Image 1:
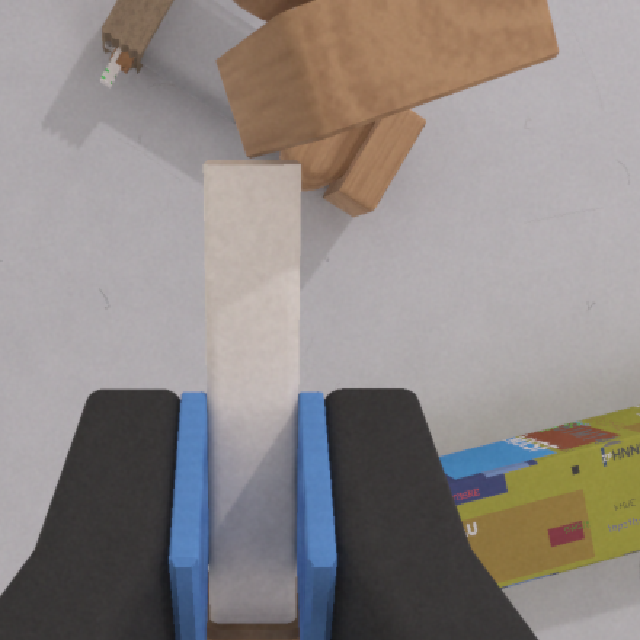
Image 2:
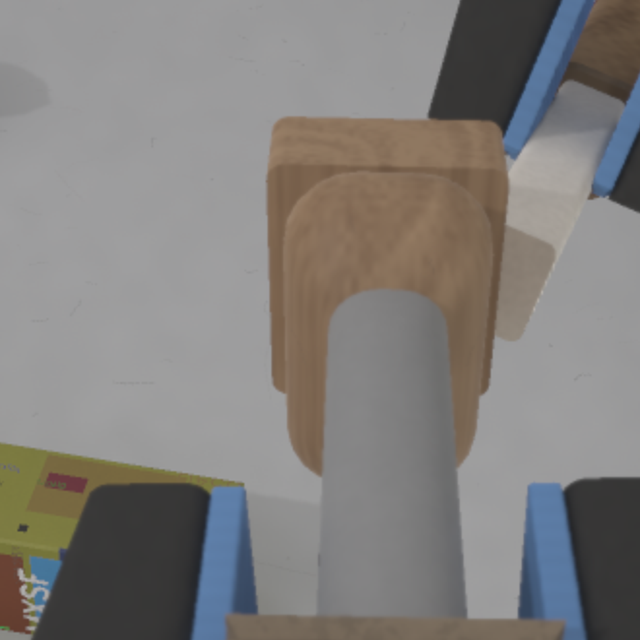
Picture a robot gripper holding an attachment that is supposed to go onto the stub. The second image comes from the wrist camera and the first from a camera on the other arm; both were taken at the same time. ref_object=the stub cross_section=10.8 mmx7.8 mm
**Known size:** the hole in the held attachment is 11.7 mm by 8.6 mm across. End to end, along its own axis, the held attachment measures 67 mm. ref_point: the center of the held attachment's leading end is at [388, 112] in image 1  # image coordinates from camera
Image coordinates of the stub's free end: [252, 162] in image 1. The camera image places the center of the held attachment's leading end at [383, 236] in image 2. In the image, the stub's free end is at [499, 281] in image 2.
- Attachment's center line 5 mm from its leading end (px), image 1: [370, 50]
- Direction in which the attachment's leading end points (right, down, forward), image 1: [0.32, 0.91, 0.26]
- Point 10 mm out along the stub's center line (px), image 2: [473, 330]
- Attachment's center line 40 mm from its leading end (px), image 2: [387, 536]
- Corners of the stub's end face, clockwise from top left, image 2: [480, 213], [560, 247], [517, 345], [442, 312]
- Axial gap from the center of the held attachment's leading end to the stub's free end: 4 mm
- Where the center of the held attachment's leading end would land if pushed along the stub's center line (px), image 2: [395, 219]
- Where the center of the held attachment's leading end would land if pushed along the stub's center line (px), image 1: [386, 162]
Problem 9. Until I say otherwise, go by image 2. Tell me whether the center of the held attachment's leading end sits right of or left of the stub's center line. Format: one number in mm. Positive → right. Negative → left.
-10
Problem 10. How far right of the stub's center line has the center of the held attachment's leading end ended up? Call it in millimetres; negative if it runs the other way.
-10
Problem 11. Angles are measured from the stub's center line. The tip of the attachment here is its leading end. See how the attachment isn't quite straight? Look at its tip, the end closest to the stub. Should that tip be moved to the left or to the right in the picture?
Right
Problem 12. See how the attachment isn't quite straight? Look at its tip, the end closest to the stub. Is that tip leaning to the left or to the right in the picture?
Left
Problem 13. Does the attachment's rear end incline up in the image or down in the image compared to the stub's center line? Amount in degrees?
Down, 6.0 degrees
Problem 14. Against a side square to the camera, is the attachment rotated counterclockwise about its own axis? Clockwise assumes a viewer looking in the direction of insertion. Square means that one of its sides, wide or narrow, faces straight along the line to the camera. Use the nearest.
No
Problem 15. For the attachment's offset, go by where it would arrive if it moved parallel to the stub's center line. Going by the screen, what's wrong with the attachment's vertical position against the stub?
It's high
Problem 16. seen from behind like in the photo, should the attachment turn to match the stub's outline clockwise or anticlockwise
clockwise
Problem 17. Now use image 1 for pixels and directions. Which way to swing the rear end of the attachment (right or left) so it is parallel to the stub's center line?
Right
